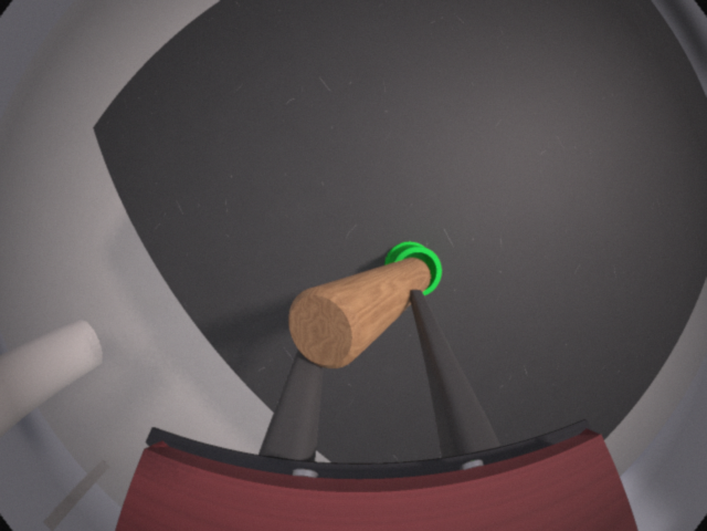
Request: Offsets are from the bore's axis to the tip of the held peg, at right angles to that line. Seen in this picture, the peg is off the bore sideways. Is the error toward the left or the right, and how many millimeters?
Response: Toward the left, 5.9 mm
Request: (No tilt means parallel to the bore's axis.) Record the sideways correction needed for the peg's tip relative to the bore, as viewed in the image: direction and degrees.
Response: Left, 25°
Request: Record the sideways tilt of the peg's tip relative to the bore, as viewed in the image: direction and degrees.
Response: Right, 25°
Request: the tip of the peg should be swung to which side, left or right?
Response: left
